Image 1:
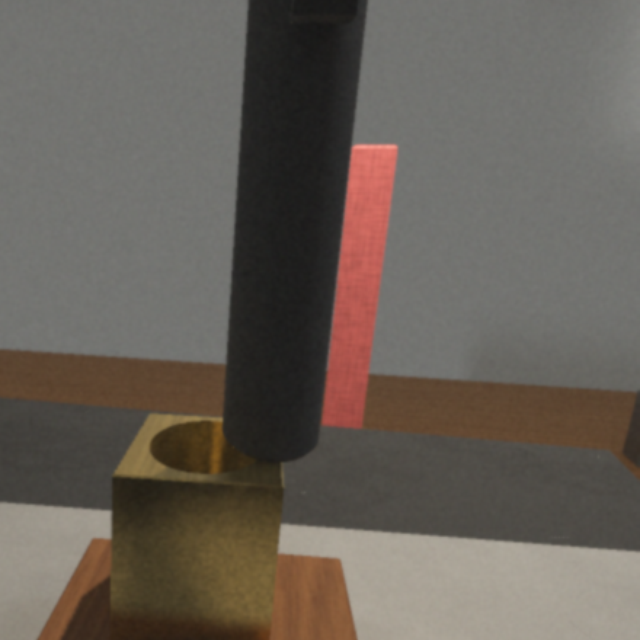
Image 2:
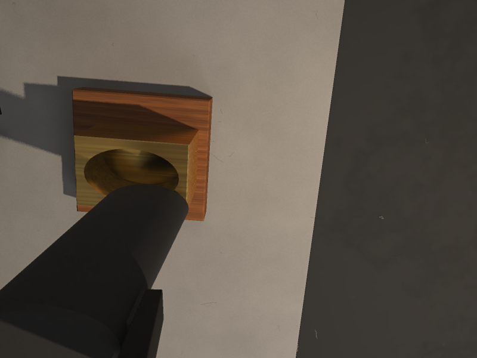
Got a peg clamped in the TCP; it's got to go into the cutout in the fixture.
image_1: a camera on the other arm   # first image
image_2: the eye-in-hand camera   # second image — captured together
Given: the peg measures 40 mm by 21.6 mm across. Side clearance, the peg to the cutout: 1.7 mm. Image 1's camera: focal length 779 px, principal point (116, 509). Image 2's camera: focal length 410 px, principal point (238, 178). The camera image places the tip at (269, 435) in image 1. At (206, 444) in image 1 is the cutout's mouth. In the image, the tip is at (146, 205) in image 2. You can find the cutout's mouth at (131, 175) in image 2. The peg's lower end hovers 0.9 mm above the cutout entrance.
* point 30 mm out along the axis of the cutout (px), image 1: (214, 305)
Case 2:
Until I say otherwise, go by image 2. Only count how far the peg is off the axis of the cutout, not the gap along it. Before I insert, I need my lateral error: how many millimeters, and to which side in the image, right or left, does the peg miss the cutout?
6 mm, right
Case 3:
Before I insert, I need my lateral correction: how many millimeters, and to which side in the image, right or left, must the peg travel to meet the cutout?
6 mm, left
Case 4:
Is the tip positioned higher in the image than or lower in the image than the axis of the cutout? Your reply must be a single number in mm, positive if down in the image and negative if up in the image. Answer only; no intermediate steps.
+14
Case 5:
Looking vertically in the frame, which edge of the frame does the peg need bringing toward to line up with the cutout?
The top edge
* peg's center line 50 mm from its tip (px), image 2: (107, 255)
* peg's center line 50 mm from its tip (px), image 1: (289, 200)
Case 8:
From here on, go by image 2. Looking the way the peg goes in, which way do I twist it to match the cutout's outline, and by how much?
Clockwise, 3°
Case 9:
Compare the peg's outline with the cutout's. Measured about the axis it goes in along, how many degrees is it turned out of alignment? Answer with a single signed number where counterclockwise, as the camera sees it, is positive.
+3 degrees
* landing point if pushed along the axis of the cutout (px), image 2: (146, 205)
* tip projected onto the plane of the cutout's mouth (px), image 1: (268, 439)
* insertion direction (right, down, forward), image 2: [0.02, -0.29, 0.96]
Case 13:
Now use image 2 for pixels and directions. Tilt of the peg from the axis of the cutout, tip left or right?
right
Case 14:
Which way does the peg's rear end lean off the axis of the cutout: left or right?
left
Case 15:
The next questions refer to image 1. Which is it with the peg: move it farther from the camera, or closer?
Move it closer to the camera, 7 mm.
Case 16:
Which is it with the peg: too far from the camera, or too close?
Too far from the camera, 7 mm.
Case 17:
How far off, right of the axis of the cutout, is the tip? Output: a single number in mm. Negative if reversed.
+14
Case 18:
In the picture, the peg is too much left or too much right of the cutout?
Too much right
